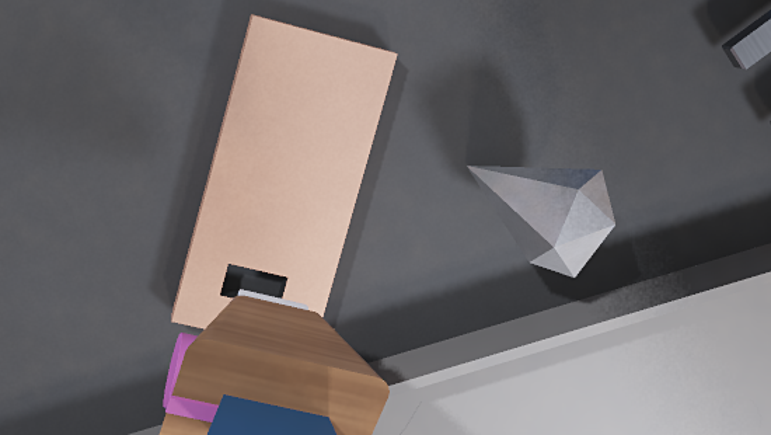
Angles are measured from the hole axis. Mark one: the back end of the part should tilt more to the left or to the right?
right
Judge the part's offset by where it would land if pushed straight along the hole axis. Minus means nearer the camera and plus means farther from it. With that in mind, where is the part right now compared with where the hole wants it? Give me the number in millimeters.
-4.8 mm
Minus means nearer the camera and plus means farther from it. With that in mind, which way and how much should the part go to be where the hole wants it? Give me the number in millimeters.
+4.8 mm
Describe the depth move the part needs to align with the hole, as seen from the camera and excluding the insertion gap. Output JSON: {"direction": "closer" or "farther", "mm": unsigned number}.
{"direction": "farther", "mm": 4.8}
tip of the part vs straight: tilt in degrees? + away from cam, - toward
-15.5°
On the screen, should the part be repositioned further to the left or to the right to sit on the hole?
It should be repositioned further to the left.
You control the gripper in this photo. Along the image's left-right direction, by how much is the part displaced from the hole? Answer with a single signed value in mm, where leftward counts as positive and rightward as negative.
-1.8 mm
